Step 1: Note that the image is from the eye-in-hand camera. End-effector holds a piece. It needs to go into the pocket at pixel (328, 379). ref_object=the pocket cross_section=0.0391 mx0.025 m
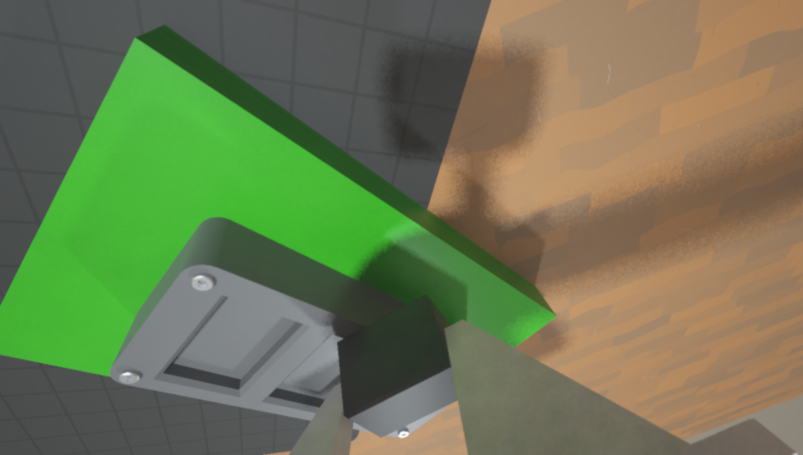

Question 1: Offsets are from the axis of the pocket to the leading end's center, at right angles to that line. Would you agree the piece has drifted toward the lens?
Yes
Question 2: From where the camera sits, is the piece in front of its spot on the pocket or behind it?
in front
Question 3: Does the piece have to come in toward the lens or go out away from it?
out
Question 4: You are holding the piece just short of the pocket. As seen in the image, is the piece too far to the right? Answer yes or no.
Yes
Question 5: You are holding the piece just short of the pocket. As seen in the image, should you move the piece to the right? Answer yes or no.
No
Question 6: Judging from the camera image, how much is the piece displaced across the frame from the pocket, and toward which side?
25.5 mm toward the right
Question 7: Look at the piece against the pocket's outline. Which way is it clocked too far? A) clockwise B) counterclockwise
A
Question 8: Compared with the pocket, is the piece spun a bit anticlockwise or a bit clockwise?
clockwise
